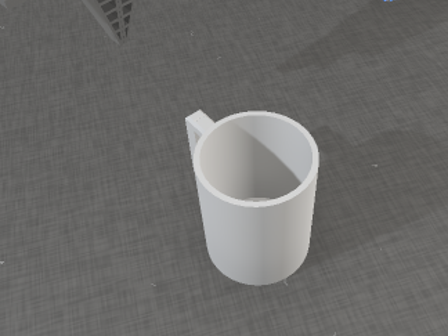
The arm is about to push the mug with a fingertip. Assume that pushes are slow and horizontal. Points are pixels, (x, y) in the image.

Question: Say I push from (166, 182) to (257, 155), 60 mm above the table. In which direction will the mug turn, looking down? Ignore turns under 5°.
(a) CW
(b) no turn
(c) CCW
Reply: a
